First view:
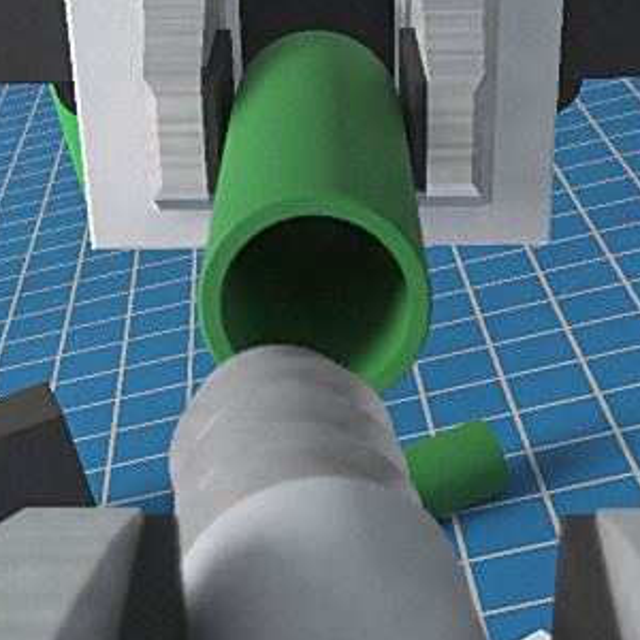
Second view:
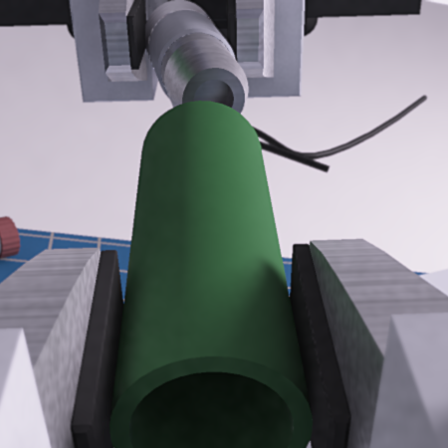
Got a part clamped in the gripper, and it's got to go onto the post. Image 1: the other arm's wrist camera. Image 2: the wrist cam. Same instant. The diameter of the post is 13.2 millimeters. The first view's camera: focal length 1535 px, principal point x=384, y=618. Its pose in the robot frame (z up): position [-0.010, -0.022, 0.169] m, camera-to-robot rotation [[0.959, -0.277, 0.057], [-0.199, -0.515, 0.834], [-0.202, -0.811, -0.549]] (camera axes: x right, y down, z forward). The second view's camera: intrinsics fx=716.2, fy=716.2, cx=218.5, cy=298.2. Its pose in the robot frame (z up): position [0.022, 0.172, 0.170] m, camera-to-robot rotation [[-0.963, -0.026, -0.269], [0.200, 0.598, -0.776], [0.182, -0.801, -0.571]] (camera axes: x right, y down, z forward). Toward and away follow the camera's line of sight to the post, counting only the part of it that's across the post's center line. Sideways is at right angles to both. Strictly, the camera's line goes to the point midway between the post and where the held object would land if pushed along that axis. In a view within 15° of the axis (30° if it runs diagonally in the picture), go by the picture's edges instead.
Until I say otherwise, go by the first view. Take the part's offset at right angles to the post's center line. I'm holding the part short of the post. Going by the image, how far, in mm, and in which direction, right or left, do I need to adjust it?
4.5 mm, left

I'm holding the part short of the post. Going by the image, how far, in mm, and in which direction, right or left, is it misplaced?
4.5 mm, right

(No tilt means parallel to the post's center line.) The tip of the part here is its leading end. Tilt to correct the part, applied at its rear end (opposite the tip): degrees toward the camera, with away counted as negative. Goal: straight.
6°

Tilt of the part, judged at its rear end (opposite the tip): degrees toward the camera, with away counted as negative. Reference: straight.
-6°

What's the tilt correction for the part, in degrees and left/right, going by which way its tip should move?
7° right

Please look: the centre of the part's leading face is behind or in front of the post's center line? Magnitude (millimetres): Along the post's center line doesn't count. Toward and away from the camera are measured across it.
behind, 3.0 mm

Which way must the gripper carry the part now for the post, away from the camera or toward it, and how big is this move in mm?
Toward the camera, 3.0 mm.
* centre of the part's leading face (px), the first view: x=315, y=308
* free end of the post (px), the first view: x=275, y=423
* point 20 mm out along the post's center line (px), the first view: x=242, y=284
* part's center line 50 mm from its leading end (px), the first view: x=317, y=122
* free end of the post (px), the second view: x=213, y=100
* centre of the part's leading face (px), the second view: x=201, y=157
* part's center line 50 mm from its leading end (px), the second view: x=211, y=420
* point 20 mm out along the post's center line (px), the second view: x=237, y=143
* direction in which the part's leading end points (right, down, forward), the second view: [-0.04, -0.60, 0.80]
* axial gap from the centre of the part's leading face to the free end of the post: 19.3 mm
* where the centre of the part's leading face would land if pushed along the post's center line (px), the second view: x=183, y=114
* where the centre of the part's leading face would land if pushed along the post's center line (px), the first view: x=358, y=443

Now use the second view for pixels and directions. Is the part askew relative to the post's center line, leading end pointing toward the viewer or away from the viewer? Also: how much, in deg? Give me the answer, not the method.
toward, 1°

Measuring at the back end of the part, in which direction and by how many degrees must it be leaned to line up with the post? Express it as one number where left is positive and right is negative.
-9°

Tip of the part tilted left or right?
Right
